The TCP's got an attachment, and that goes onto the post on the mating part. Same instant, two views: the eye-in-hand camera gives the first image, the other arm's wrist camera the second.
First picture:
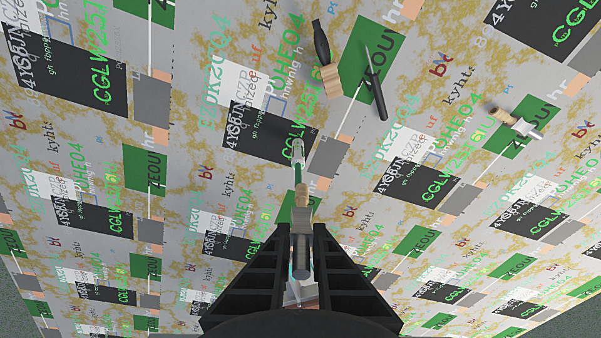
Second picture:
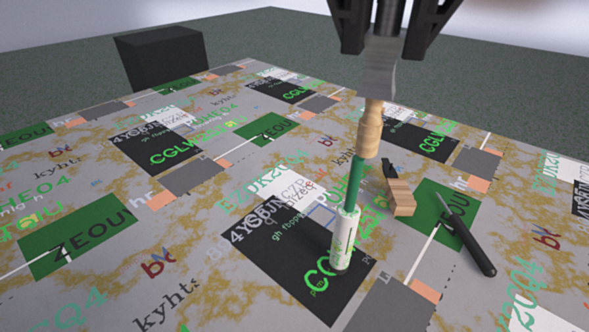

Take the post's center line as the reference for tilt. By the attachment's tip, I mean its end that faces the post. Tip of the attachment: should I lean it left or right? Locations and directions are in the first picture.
Left.
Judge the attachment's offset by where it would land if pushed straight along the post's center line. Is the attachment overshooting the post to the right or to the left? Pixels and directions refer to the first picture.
right
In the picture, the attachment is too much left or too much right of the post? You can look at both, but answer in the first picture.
Too much right
